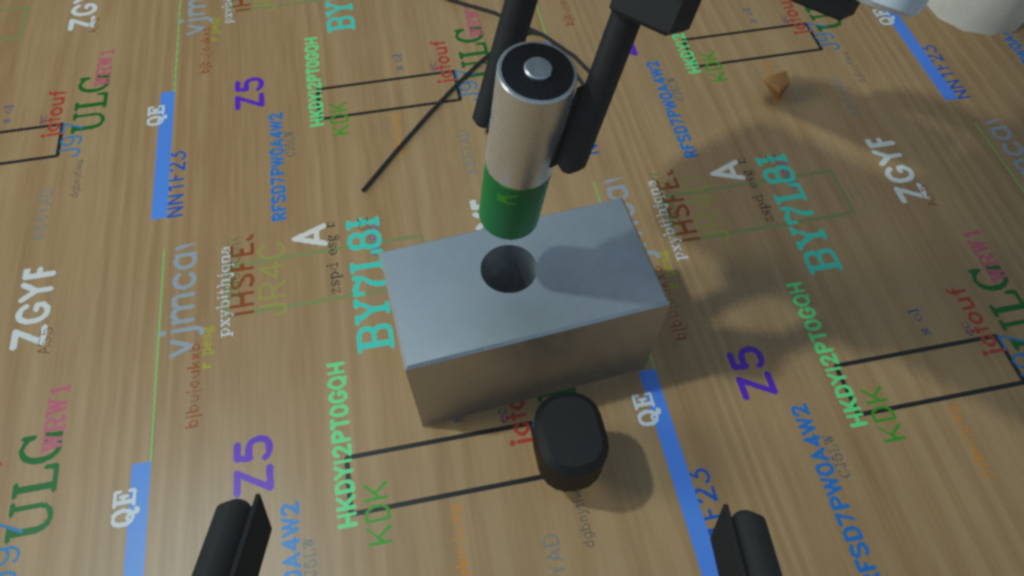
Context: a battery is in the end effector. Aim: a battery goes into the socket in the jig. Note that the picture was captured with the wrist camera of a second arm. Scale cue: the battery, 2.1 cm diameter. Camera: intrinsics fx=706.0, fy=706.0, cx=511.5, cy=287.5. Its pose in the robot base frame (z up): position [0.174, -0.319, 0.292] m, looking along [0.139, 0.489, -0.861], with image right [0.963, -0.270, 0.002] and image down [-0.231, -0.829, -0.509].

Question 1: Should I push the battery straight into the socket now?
No. Swing the battery's tail end 6° to the left and 5° away from the viewer, pivoting on its lower end. Then push it straight in.
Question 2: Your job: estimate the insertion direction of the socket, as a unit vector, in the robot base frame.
[0.00, 0.00, -1.00]
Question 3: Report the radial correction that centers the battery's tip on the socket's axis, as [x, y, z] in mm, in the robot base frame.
[-0.1, -0.2, 0.0]
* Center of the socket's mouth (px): (508, 268)
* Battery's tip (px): (508, 213)
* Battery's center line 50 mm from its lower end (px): (527, 120)
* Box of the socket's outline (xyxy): [480, 245, 537, 293]
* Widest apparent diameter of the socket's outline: 57 px
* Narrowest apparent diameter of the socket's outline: 48 px
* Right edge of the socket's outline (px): (537, 268)
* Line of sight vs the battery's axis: 32°
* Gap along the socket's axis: 0.035 m
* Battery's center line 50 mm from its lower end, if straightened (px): (508, 108)
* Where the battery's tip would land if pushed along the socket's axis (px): (508, 268)
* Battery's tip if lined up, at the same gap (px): (508, 214)
